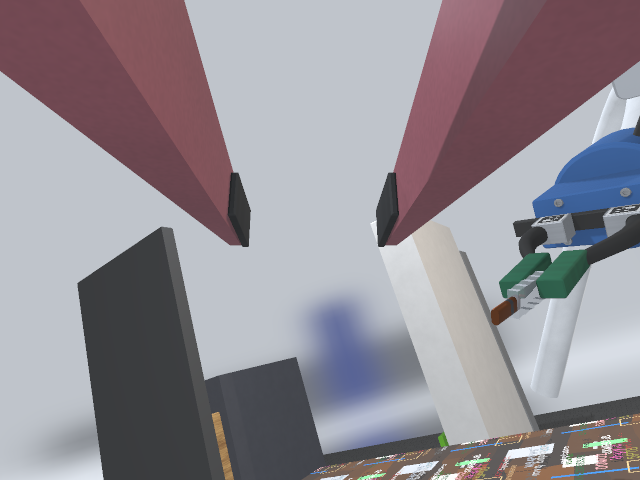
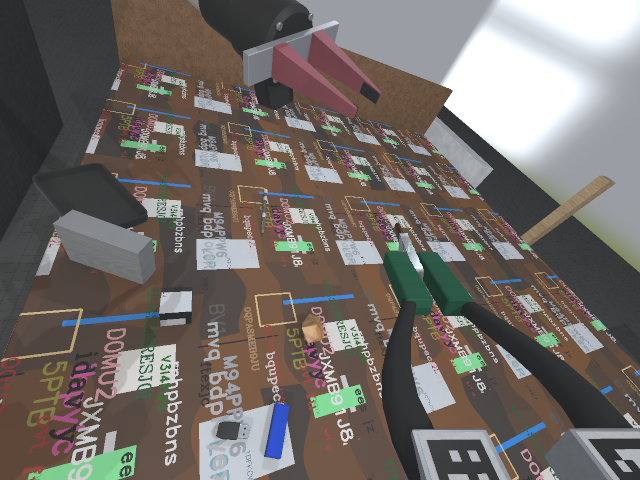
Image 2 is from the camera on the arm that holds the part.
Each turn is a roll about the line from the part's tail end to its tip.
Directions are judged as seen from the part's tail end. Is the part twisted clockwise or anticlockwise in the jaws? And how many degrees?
anticlockwise, 8.8°

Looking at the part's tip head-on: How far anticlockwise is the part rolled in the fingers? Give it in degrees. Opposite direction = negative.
-8.8

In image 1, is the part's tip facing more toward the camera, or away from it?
toward
